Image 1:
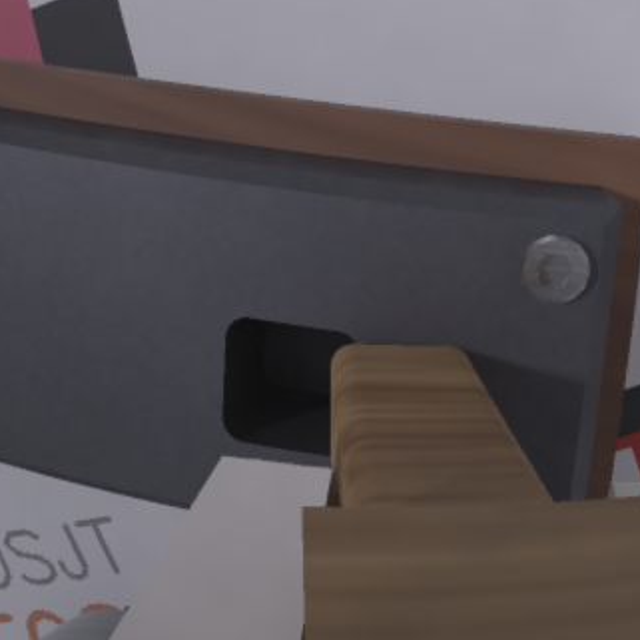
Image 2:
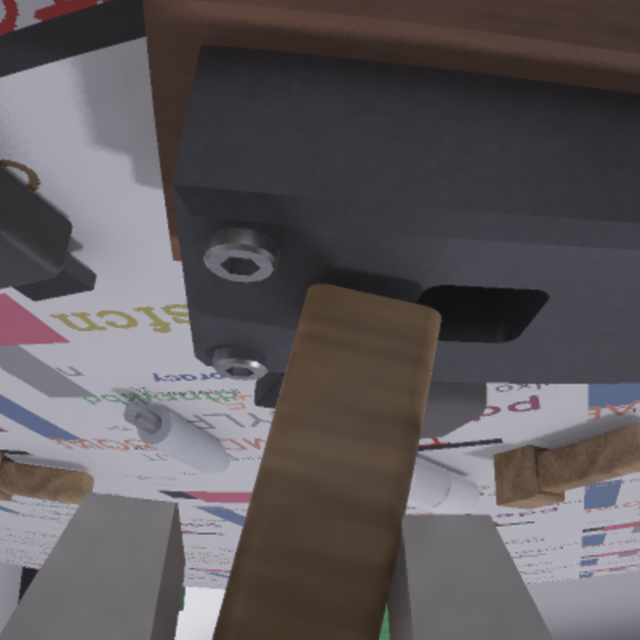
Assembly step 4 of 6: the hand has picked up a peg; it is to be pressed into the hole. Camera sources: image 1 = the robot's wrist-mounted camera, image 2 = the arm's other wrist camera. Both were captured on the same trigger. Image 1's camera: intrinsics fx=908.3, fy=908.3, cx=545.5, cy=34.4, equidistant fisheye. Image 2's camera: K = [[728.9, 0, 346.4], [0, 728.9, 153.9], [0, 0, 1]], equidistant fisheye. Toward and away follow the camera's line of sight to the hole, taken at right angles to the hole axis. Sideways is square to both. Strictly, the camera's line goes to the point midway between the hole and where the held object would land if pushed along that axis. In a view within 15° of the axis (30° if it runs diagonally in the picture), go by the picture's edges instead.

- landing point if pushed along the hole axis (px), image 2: (369, 310)
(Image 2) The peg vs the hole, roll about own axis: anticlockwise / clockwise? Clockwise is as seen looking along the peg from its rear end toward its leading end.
anticlockwise
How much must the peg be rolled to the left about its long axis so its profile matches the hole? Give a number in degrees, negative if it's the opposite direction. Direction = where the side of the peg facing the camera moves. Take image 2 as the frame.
-3
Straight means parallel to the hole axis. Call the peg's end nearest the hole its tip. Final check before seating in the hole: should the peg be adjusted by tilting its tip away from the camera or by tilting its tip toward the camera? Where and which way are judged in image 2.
It should be adjusted by tilting its tip 2° toward the camera.
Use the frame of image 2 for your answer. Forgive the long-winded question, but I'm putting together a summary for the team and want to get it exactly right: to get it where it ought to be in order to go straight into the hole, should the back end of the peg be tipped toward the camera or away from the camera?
Away
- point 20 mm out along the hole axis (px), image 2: (486, 528)
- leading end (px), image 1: (399, 409)
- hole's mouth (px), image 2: (473, 316)
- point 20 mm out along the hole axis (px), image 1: (227, 482)
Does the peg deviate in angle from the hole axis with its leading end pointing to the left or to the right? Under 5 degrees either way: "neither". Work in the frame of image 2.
right
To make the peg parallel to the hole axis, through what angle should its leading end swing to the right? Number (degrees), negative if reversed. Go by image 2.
-11
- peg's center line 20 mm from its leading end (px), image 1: (430, 514)
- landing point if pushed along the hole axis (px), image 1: (401, 404)
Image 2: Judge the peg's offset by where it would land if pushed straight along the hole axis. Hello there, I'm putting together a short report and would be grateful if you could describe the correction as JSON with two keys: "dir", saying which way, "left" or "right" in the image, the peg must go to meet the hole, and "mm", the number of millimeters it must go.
{"dir": "right", "mm": 10}
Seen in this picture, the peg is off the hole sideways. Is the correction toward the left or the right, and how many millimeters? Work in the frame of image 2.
Toward the right, 10 mm
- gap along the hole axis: 1 mm
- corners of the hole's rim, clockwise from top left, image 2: (425, 283), (556, 290), (513, 343), (399, 338)
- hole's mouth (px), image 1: (289, 388)
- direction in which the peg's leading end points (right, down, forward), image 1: [-0.25, 0.05, 0.97]
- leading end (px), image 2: (369, 323)
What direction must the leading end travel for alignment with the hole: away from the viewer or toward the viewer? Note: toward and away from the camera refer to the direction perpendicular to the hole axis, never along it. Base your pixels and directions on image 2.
away
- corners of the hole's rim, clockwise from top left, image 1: (226, 313), (361, 334), (352, 459), (221, 438)
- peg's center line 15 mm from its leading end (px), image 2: (333, 481)
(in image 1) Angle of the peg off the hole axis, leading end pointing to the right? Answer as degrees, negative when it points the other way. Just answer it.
-10
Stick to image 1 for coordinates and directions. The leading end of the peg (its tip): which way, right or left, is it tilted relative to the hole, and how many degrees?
Left, 10°
